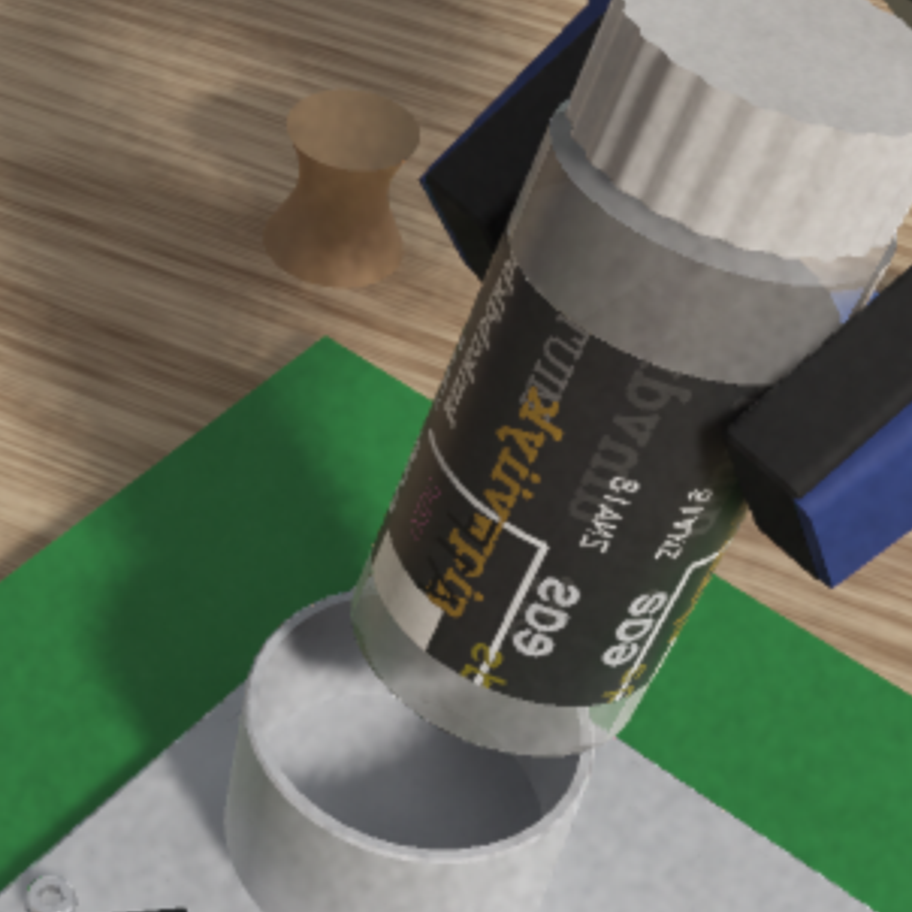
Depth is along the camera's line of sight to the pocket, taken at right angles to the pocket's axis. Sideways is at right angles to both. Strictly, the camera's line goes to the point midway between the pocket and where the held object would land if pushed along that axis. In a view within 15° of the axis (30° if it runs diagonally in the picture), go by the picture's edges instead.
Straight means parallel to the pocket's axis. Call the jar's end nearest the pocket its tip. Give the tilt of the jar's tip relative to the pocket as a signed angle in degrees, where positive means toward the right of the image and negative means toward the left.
-7°

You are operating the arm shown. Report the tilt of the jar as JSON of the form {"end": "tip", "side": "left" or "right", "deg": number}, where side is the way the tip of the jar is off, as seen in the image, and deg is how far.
{"end": "tip", "side": "left", "deg": 7}

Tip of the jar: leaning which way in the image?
Left

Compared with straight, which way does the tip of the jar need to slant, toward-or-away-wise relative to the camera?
Away from the camera

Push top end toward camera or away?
toward

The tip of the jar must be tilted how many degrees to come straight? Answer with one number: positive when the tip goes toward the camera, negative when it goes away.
-9°

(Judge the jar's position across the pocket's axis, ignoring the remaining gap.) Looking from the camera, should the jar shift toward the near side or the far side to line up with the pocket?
Near side

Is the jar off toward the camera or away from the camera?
away from the camera

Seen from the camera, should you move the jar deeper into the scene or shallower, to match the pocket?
Shallower

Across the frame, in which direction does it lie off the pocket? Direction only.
right
